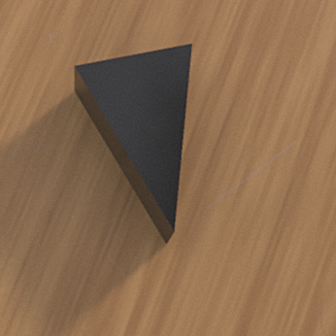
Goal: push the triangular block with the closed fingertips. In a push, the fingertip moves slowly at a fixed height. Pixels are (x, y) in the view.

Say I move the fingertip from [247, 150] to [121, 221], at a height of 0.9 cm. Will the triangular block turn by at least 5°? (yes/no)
yes
